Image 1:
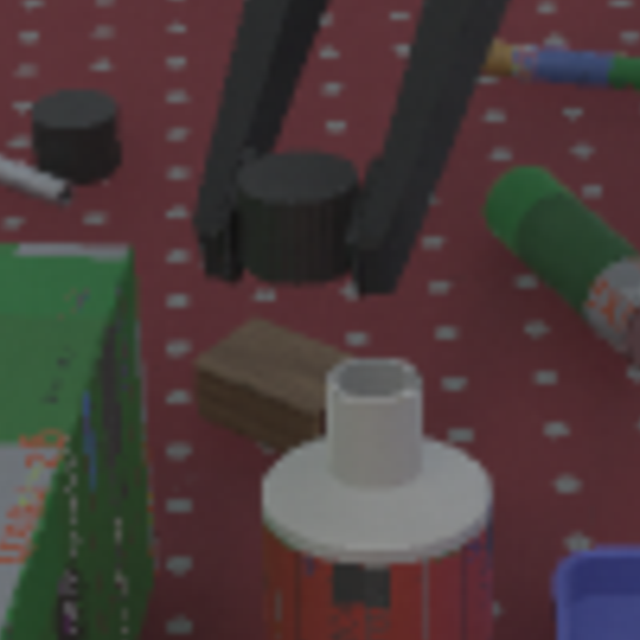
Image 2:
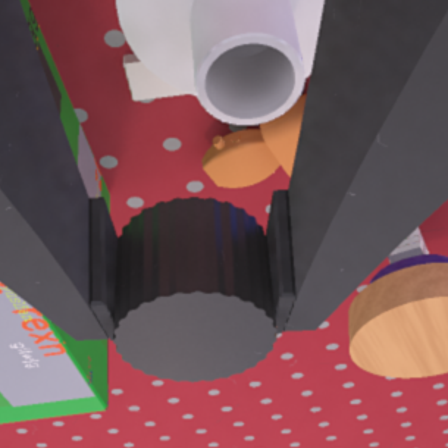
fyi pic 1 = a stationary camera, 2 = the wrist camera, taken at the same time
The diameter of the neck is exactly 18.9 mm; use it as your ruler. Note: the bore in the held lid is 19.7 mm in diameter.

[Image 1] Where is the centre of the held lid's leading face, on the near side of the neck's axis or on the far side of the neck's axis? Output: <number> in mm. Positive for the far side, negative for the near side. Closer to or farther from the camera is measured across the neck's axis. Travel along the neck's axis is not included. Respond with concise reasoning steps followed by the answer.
Image 1: leading end at [302, 257], neck at [374, 379]
Image 2: leading end at [192, 248], neck at [250, 82]
Let g be the gap along the axis, d the offset away from image 1's camera, and s the offset to the right in image 1
s ≈ -13.4 mm
In image 1 it looks 22.8 mm out along the axis: 0.89 g + 0.46 d + 0.01 s = 22.8
In image 2 it looks 23.3 mm out along the axis: 0.61 g - 0.79 d - 0.11 s = 23.3
Solving: g = 28.6 mm, d = -5.5 mm
Final answer: -5.5

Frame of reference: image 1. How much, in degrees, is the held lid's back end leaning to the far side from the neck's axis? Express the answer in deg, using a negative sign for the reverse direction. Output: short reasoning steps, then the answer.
If it were straight, the held lid would be seen about 64° from end-on
It's seen about 63° from end-on
Its back end leans 64 - 63 = 1° to the near side, so its leading end points to the far side
Final answer: -1

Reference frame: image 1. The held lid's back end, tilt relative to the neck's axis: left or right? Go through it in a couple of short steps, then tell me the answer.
Leading end at [302, 257]
10 mm back along its center line: [299, 210]
If it were straight, that would be at [301, 210]
The difference has a component of 1.5 px left
At about 5.2 px/mm, that's 1.5 / 5.2 = 0.3 mm
Its back end leans asin(0.3 / 10) = 2° that way, so its leading end points right
Final answer: Left
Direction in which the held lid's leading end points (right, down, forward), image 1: [0.06, 0.96, 0.27]
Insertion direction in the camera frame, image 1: [0.03, 0.97, 0.25]
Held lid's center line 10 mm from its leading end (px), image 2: [194, 300]
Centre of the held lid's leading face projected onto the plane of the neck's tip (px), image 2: [185, 127]
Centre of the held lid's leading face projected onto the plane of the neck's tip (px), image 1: [305, 393]

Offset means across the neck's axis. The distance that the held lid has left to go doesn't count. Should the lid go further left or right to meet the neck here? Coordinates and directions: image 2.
right

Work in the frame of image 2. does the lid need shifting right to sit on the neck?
yes
